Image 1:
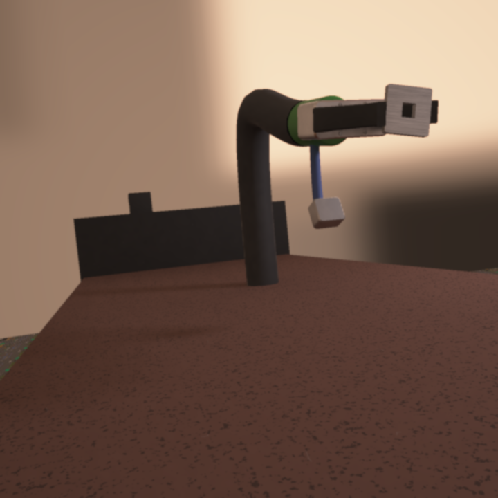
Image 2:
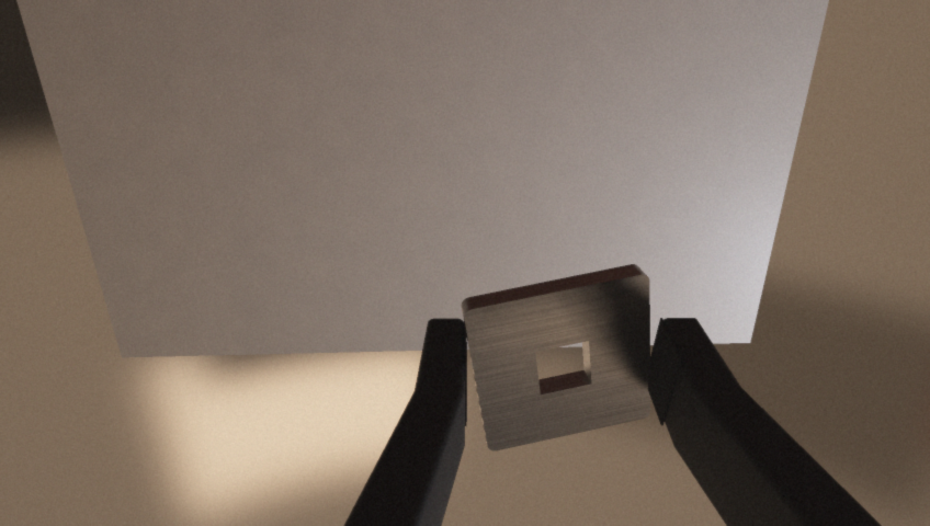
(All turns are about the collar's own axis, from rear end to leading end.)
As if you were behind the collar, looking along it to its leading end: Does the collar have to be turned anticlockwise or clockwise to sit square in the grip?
Clockwise
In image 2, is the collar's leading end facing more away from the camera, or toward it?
Away
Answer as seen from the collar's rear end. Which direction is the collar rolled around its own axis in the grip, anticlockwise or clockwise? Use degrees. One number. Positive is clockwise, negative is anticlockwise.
-9
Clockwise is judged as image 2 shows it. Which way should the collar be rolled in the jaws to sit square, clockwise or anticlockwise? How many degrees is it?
Clockwise, 9°
